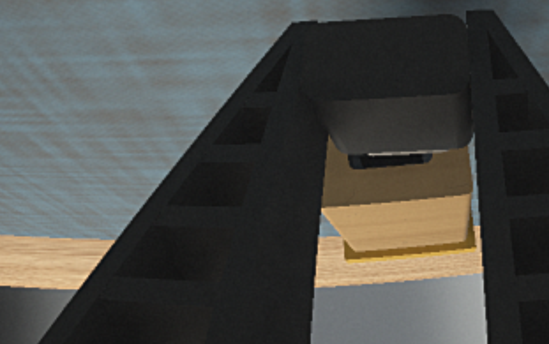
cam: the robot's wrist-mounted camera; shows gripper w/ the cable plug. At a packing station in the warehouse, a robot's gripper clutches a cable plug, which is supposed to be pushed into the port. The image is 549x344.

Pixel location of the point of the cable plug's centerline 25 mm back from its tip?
(386, 64)

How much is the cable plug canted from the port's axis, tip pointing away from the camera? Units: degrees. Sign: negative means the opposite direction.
-2.1

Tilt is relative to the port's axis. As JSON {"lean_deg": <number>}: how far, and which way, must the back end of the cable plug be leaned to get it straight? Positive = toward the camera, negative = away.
{"lean_deg": 2.1}

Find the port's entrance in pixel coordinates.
(389, 147)

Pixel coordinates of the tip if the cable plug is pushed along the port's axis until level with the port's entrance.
(410, 150)

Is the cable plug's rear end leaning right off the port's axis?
No

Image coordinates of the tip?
(408, 136)

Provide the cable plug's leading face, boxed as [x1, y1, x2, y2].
[366, 115, 452, 156]

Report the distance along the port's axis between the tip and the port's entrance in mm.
7.2 mm

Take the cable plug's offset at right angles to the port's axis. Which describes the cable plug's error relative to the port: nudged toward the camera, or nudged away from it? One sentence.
It's nudged toward the camera.

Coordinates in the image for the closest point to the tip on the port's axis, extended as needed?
(385, 133)
